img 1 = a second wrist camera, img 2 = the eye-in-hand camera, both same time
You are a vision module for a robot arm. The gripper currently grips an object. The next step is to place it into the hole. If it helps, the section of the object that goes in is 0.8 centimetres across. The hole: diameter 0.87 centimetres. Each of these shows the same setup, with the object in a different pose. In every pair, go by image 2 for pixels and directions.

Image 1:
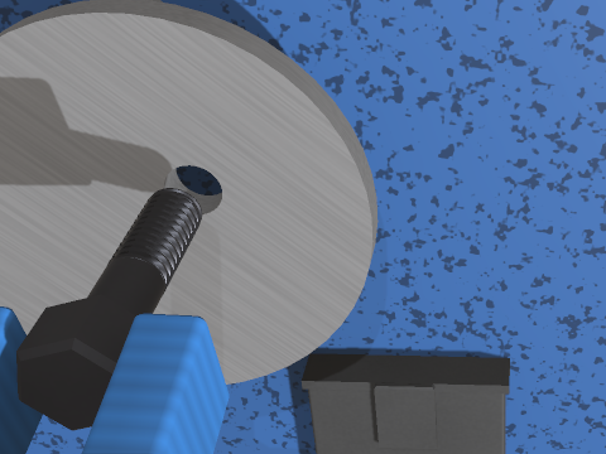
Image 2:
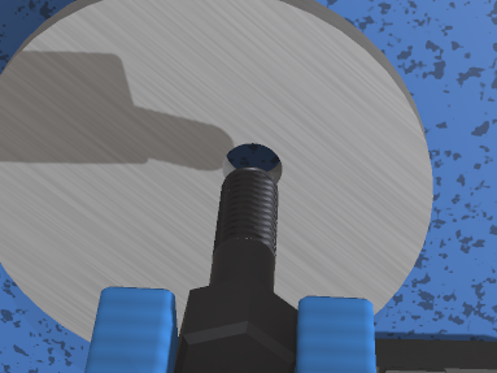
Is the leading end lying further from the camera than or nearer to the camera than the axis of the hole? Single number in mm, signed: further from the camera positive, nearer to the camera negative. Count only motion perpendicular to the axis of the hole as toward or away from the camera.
-1.5
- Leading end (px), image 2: [250, 188]
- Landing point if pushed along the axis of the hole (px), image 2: [252, 159]

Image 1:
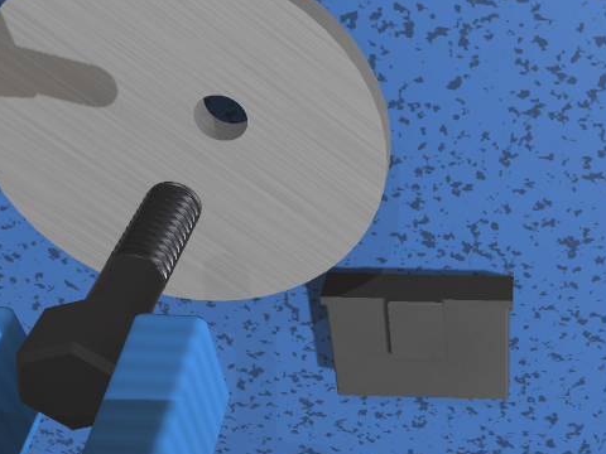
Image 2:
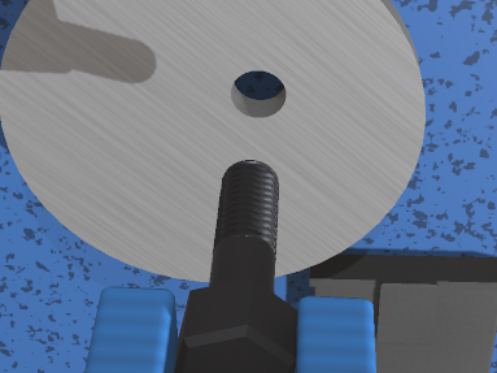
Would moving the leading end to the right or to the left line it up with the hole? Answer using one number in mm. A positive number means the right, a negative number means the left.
0.0
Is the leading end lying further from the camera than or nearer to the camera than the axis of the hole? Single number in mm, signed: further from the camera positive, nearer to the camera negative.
0.0
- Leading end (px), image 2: [250, 181]
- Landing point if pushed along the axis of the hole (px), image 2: [258, 94]

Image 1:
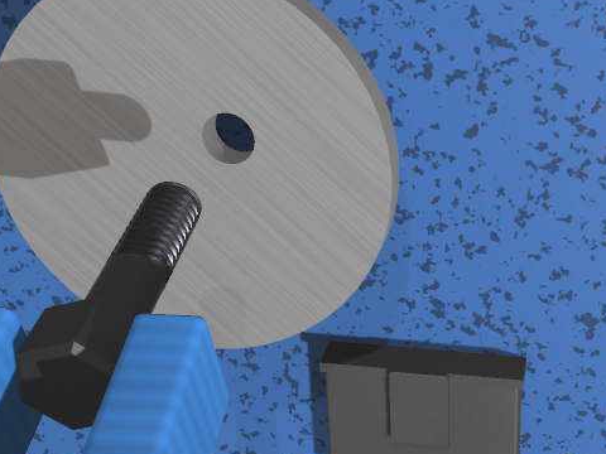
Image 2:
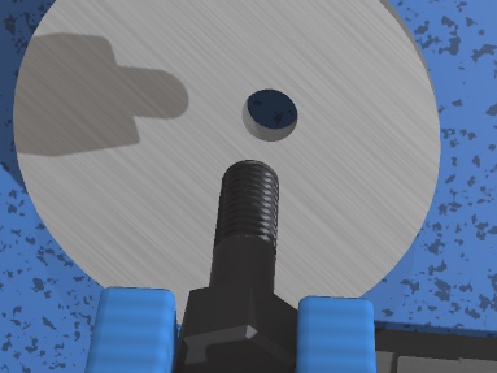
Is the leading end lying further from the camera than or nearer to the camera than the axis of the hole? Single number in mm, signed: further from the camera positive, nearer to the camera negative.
2.2
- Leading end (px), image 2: [250, 181]
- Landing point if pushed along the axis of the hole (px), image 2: [268, 129]

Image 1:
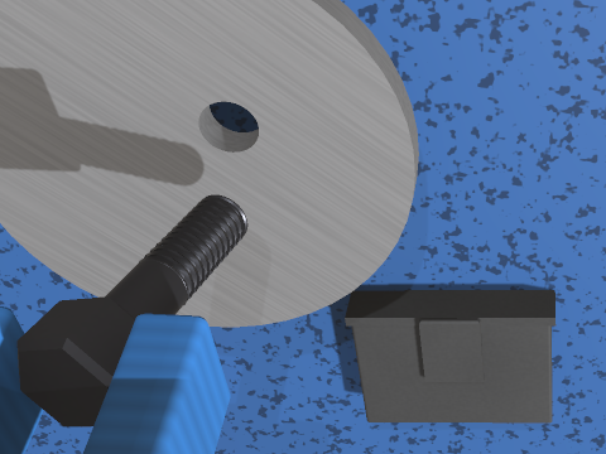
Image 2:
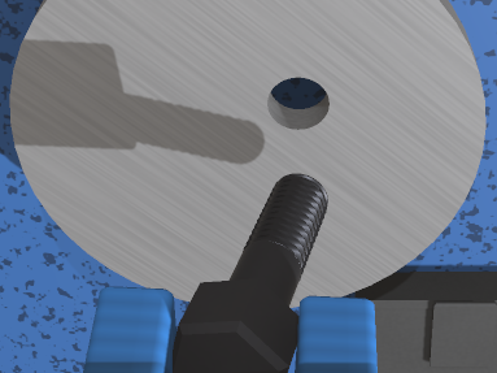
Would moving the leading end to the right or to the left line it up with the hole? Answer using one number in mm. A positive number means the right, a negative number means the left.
-0.6
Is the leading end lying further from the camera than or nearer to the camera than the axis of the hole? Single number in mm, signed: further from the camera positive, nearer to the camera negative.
8.9
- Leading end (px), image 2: [301, 196]
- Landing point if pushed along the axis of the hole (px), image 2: [301, 155]

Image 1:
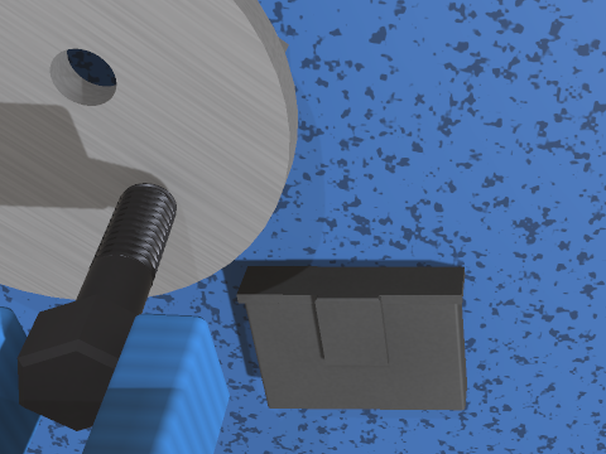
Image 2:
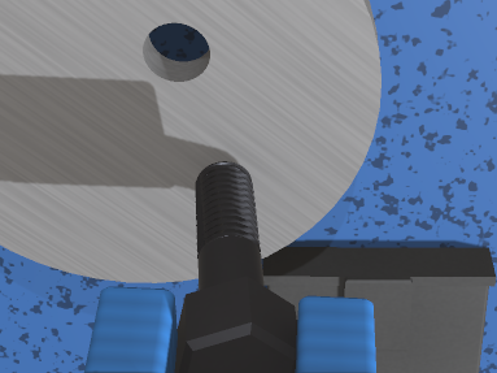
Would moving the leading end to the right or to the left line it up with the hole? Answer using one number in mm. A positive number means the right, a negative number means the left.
-9.2
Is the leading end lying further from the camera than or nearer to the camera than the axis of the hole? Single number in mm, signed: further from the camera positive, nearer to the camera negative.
17.8
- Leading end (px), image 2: [223, 183]
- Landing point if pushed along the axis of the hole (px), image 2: [225, 173]

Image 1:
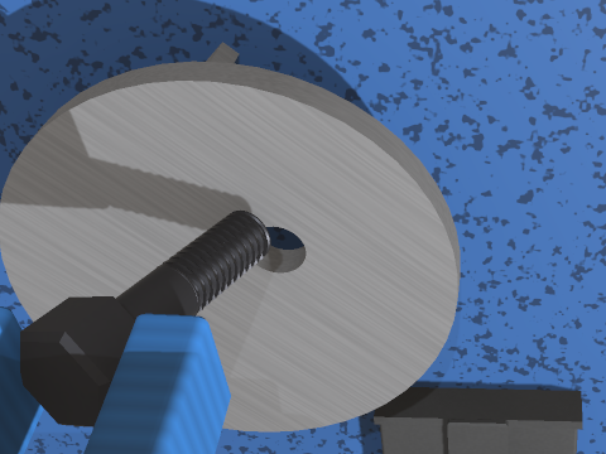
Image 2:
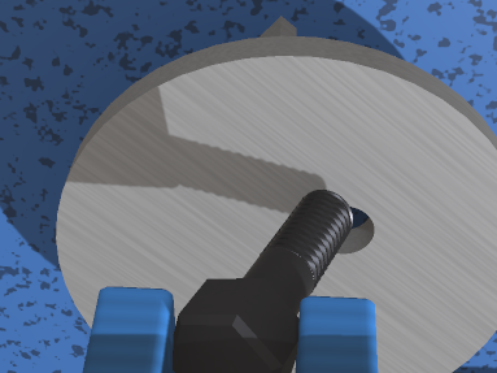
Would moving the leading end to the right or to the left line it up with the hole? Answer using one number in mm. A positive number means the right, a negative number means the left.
2.2
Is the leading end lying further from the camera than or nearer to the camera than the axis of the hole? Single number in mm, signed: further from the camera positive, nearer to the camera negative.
-5.4
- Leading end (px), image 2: [327, 213]
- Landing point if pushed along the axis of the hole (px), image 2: [326, 200]
